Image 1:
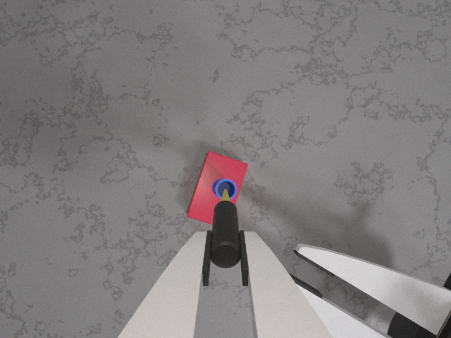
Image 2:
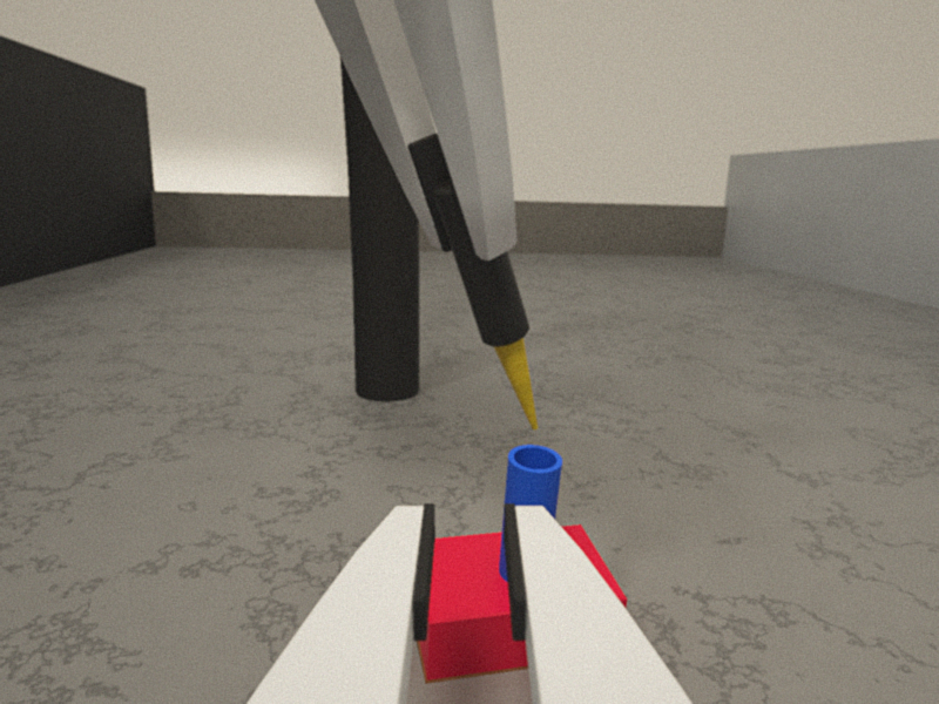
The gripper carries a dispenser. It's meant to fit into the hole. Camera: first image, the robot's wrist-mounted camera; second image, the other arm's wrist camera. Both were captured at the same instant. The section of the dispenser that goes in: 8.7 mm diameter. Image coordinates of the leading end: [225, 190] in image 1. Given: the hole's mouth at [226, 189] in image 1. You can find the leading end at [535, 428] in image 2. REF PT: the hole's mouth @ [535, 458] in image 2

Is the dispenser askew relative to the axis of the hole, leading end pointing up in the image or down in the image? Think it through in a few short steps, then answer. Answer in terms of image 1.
Leading end at [225, 190]
50 mm back along its center line: [225, 228]
If it were straight, that would be at [236, 194]
The difference has a component of 35.2 px down in the image
At about 2.06 px/mm, that's 35.2 / 2.06 = 17.1 mm
Its tail end leans asin(17.1 / 50) = 20° that way, so its leading end points up in the image
Answer: Up

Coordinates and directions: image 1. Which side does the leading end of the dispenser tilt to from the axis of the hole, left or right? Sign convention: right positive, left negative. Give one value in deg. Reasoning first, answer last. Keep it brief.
Leading end at [225, 190]
50 mm back along its center line: [225, 228]
If it were straight, that would be at [236, 194]
The difference has a component of 10.2 px left
At about 2.04 px/mm, that's 10.2 / 2.04 = 5.0 mm
Its tail end leans asin(5.0 / 50) = 6° that way, so its leading end points right
Answer: 6

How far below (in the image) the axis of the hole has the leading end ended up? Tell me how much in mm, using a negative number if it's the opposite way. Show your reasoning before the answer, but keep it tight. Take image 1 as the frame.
Leading end at [225, 190], hole at [226, 189]
Gap along the axis ≈ 8.9 mm
Pushed straight in, it lands at [224, 189]
Its miss has a component of 0.0 px up in the image
Scale that way ≈ 1.42 px/mm
Offset = 0.0 / 1.42 = 0.0 mm
Answer: 0.0

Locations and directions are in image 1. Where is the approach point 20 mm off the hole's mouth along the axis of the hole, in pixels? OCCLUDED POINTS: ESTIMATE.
[229, 190]

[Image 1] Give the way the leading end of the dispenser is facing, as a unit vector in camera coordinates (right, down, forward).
[0.00, -0.30, 0.95]

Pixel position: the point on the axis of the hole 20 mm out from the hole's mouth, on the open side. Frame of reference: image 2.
[541, 394]

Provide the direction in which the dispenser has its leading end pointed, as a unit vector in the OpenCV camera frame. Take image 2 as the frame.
[0.29, 0.86, 0.42]

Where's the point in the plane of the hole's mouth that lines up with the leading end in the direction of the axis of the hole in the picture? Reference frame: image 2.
[532, 455]

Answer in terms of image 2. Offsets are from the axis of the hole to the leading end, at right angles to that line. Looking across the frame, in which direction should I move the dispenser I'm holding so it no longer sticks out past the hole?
To the right.

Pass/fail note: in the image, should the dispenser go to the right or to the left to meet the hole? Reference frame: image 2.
To the right
